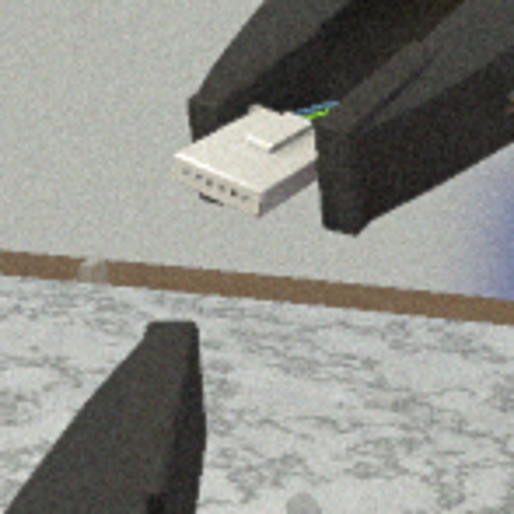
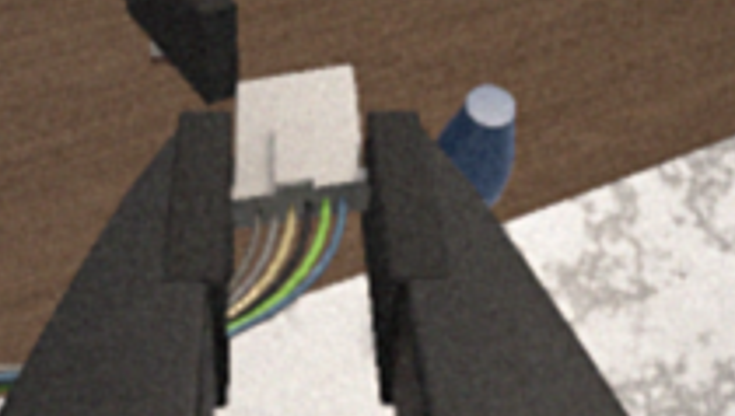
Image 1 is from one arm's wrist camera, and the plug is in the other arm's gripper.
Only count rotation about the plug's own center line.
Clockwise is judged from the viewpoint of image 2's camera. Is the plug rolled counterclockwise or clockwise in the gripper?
counterclockwise

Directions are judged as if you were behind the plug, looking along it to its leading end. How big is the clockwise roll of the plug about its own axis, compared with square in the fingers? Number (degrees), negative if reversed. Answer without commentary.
-12

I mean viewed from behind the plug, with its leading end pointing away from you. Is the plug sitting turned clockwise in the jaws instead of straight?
no

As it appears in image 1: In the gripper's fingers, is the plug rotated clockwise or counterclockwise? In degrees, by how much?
12° clockwise

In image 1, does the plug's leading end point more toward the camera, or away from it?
toward
